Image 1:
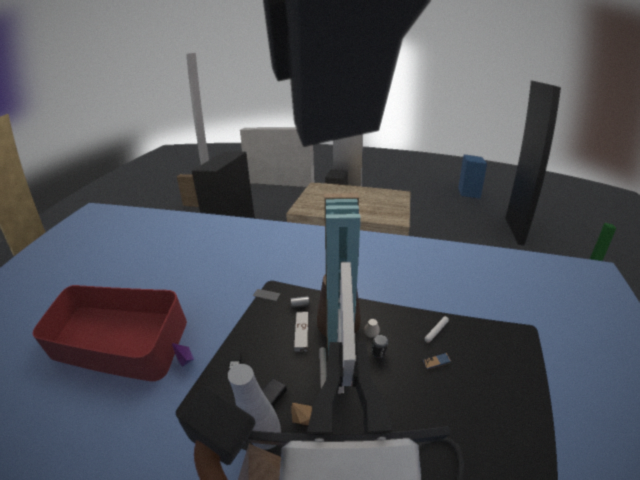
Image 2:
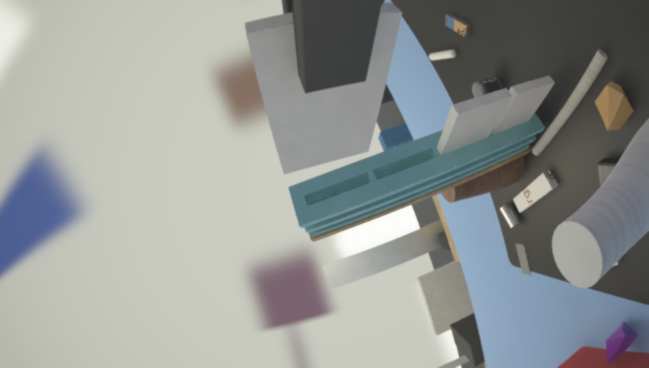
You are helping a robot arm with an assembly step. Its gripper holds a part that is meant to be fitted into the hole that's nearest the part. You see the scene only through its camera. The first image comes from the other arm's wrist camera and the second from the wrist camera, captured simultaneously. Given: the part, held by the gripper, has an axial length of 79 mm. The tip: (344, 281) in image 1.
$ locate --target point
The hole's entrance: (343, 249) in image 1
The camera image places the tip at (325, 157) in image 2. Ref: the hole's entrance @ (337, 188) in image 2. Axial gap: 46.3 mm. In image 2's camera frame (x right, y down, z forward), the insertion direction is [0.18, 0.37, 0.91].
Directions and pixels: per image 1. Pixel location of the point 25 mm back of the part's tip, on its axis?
(345, 307)

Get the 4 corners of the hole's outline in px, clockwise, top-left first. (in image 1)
(339, 227), (348, 227), (346, 269), (338, 269)

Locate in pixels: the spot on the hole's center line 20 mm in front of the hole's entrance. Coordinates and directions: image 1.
(344, 262)

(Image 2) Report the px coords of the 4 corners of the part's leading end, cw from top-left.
(280, 163), (363, 141), (368, 151), (284, 174)

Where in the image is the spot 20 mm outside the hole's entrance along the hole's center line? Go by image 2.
(333, 177)

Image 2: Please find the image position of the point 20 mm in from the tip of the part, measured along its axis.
(325, 134)

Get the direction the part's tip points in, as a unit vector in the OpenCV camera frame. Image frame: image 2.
[0.00, 0.43, 0.90]

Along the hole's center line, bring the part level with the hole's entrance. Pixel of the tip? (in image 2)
(337, 189)

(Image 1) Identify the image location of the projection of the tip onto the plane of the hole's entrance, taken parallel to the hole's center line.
(342, 249)

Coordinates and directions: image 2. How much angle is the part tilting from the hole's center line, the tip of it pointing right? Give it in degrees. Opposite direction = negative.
-11

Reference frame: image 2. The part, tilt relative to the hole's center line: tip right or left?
Left

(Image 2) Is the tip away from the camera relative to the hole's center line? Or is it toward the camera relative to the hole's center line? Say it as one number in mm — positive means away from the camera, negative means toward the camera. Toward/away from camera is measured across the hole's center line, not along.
0
